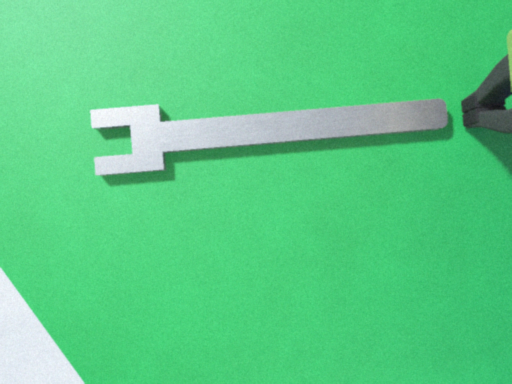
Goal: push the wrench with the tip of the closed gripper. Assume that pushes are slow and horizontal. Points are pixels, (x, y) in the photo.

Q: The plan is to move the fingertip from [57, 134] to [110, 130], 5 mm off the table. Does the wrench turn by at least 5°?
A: No.
